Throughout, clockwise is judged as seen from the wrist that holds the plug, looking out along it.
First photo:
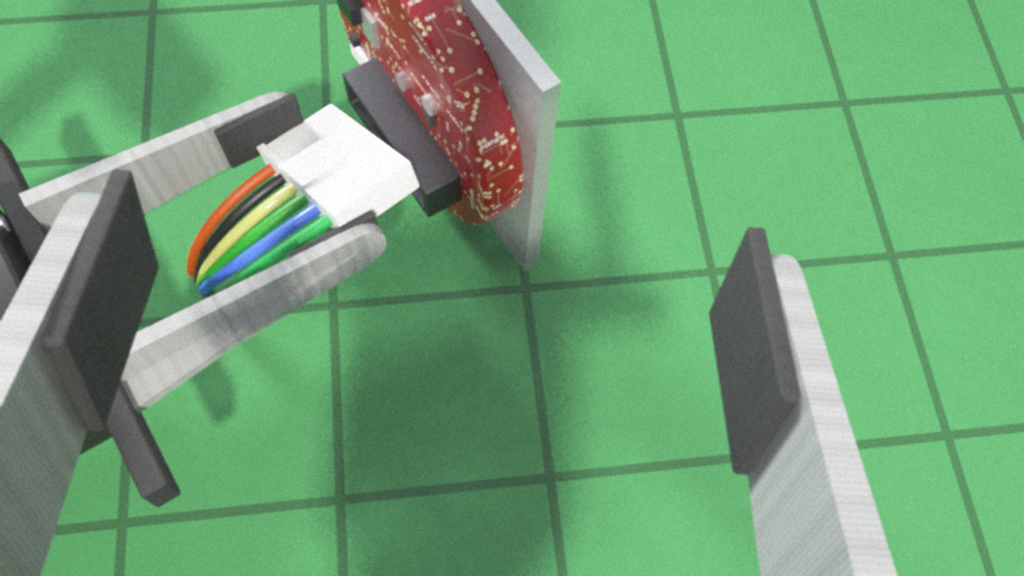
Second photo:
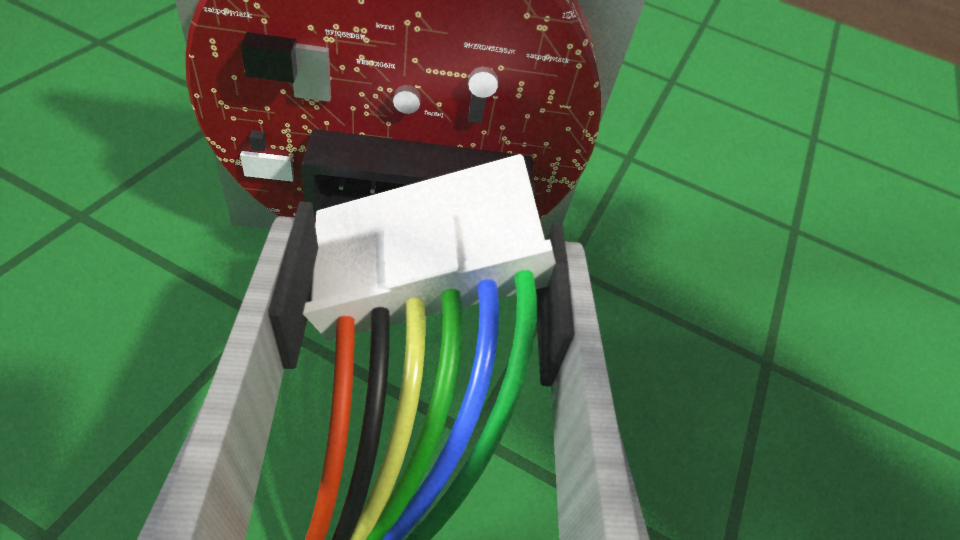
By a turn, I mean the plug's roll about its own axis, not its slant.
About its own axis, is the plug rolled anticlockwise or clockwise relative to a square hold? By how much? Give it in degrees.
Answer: 21° anticlockwise
